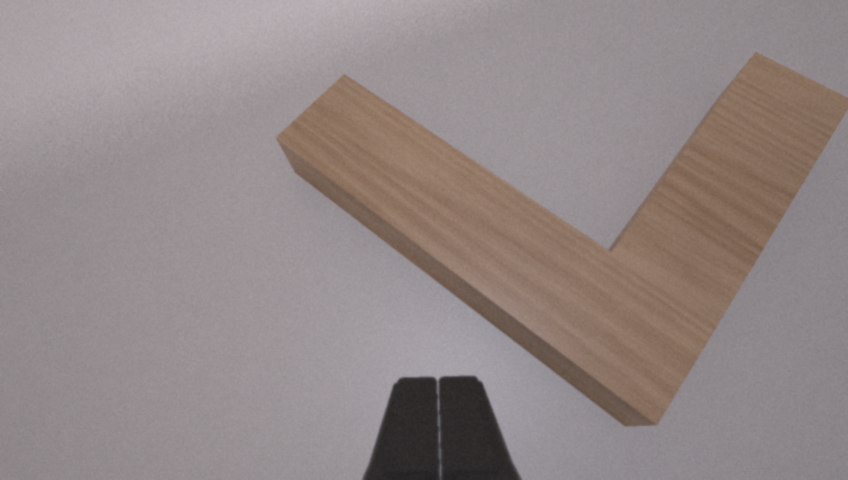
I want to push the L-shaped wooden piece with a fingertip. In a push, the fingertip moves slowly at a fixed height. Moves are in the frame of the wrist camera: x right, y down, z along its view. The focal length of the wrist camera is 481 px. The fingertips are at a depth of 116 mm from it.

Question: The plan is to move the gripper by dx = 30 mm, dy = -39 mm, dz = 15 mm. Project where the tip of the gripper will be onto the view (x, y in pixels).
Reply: (547, 251)

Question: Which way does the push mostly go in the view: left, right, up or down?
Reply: up

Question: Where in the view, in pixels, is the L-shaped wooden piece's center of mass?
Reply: (574, 217)

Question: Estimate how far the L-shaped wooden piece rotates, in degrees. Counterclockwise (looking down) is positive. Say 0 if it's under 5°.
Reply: 0
